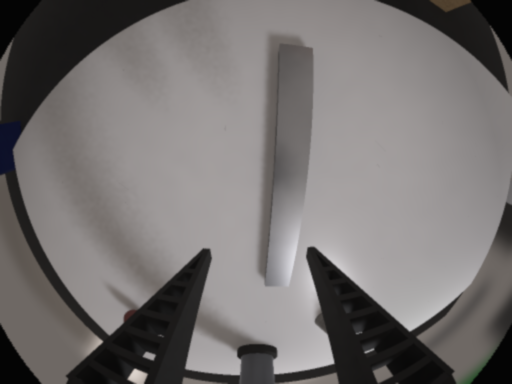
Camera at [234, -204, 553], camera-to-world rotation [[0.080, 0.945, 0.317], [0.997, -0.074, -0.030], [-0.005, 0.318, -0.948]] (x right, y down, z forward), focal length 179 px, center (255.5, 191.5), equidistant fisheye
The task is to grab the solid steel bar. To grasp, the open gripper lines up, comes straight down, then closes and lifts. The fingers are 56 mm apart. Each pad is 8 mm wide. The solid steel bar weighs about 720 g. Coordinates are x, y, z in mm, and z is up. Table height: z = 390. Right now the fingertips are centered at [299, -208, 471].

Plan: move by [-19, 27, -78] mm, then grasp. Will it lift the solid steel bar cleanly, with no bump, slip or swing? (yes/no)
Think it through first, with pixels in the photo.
Open fingertips: [255, 182] and [314, 182]
Their height above the table: 2 mm
Way in: clear.
The fingers overlap it by 10 mm from their tips.
Width at the pads: 30 mm
Once gripped, the pads press on it head-on.
Weight: about 720 g
Center of mass: [289, 183], 1 mm horizontally from the middle of where it's gripped
The pads can hold that.
Answer: yes

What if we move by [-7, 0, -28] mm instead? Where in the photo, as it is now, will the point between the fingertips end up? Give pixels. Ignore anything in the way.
[257, 220]

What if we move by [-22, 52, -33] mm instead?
[328, 192]

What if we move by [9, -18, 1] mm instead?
[230, 267]

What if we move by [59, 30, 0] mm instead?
[303, 306]
